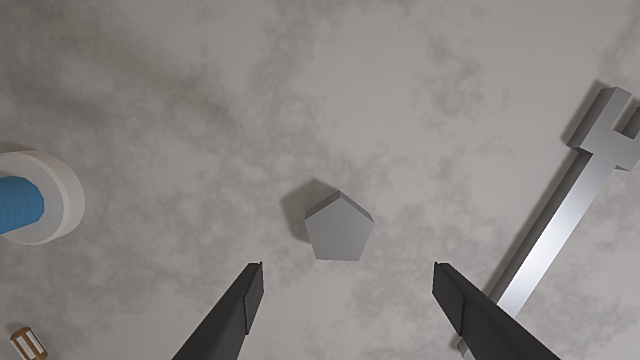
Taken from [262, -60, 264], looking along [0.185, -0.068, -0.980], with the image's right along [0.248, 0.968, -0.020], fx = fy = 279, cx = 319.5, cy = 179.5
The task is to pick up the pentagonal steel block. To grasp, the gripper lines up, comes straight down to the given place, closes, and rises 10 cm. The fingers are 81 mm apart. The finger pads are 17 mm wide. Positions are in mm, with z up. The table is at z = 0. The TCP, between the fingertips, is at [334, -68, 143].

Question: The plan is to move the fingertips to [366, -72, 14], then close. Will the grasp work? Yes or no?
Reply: Yes

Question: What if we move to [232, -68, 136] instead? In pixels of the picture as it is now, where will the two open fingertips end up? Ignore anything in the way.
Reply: [199, 61] and [385, 58]

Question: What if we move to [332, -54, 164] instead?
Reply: [283, 294] and [486, 295]

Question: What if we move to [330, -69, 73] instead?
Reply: [280, 220] and [393, 220]

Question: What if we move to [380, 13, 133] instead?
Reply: [439, 312] and [597, 312]

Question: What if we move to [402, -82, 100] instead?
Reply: [286, 337] and [406, 338]

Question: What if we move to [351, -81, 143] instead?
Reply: [247, 313] and [411, 313]
